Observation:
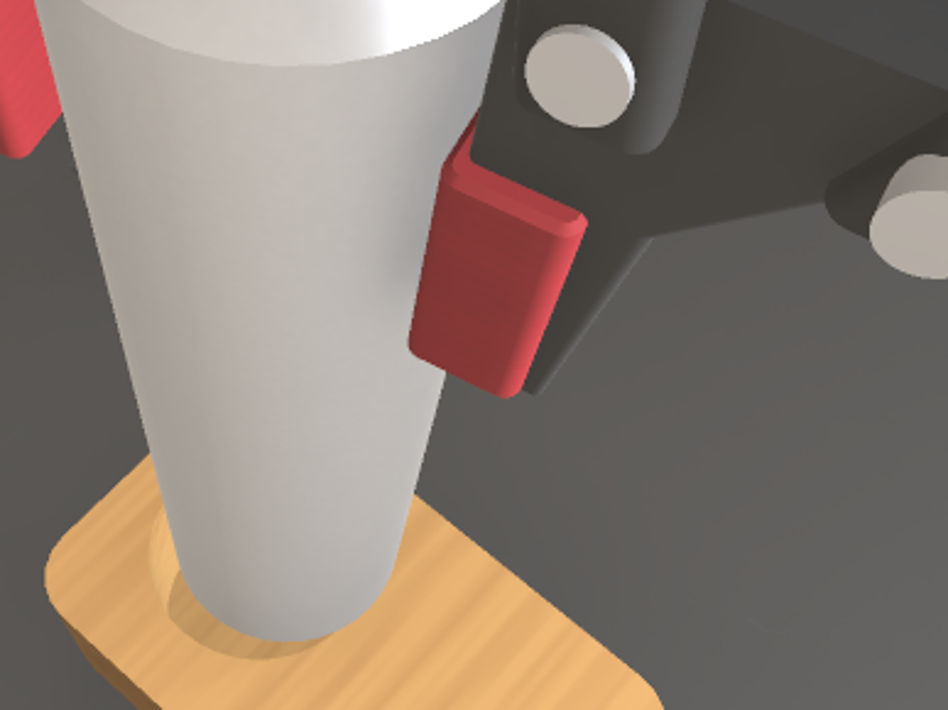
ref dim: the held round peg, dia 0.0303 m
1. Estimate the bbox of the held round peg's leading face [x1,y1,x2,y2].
[192, 454, 381, 631]
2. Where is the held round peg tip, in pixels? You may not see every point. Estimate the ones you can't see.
[286, 540]
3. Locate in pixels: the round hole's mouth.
[259, 552]
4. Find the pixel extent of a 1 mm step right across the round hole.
7.3
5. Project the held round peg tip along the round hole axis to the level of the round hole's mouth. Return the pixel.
[286, 541]
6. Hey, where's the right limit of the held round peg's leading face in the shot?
[381, 538]
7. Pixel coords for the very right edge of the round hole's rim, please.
[370, 549]
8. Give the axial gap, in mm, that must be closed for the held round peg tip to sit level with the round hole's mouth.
0.1 mm
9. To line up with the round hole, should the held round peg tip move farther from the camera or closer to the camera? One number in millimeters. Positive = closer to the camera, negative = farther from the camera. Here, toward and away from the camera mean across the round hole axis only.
1.6
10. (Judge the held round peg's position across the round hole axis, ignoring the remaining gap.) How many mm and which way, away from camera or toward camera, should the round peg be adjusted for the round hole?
1.6 mm toward the camera.
